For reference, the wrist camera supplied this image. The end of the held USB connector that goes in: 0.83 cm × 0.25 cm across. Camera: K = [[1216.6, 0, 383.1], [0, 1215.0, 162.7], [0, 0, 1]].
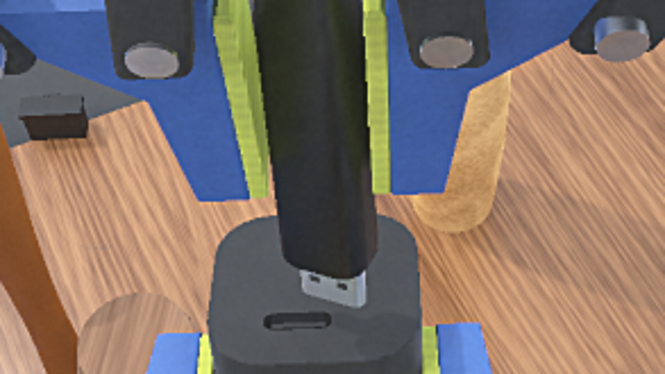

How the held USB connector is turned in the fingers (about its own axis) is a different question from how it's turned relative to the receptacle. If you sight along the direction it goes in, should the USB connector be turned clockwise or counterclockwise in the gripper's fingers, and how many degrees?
Counterclockwise, 25 degrees

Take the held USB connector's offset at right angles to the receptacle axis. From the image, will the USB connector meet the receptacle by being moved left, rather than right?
Yes

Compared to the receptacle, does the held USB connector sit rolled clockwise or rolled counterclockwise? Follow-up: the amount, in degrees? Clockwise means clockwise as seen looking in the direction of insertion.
25° clockwise

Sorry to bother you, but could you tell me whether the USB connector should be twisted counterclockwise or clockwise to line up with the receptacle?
Counterclockwise

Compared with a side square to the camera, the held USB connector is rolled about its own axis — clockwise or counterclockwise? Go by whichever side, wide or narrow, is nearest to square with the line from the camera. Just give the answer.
Clockwise
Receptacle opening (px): [297, 320]
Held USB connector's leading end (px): [334, 295]
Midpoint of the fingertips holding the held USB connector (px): [320, 159]
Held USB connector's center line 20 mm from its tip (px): [322, 167]
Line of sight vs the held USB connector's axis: 45°
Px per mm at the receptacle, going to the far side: 5.9
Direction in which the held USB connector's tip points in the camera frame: [0.04, 0.77, 0.63]
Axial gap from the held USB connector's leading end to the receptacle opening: 3.9 mm
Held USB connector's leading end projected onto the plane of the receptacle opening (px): [336, 317]
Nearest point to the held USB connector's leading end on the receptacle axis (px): [295, 298]
